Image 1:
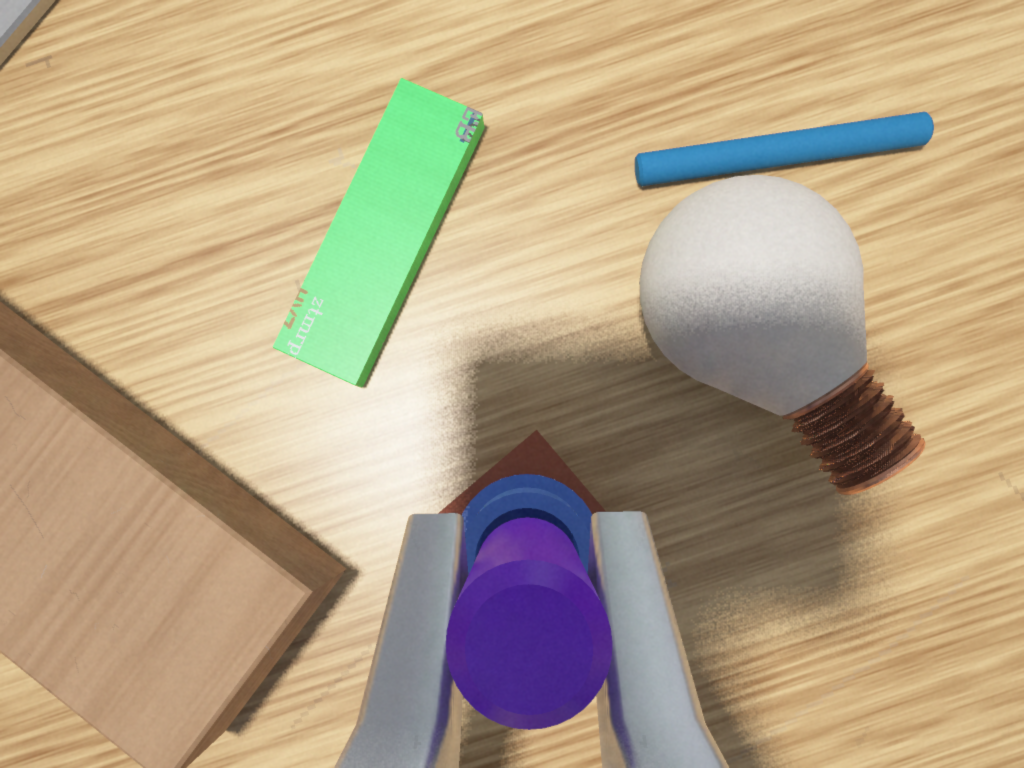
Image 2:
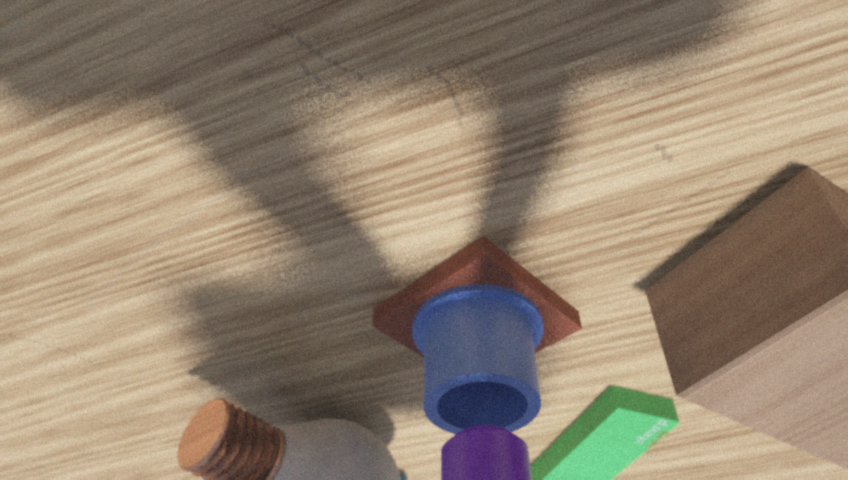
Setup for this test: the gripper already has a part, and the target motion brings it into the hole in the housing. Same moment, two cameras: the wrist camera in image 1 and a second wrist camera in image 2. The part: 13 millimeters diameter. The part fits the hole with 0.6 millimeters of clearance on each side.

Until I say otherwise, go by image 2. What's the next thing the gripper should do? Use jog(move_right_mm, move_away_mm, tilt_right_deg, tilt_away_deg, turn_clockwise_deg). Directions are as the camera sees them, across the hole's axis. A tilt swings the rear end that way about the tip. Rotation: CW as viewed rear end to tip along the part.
jog(0.1, 0.1, 0, 0, 0)
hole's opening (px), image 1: (527, 560)
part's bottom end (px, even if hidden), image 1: (527, 567)
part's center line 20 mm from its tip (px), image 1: (528, 596)
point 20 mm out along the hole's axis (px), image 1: (527, 585)
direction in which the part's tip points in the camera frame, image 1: [0.03, 0.07, 1.00]
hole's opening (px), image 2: (482, 407)
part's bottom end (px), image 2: (483, 442)
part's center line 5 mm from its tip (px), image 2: (485, 473)
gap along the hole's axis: 6.1 mm
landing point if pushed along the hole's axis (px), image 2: (481, 407)
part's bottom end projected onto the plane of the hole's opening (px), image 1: (527, 561)
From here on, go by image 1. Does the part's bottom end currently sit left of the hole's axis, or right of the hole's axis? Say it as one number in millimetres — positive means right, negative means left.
0.1
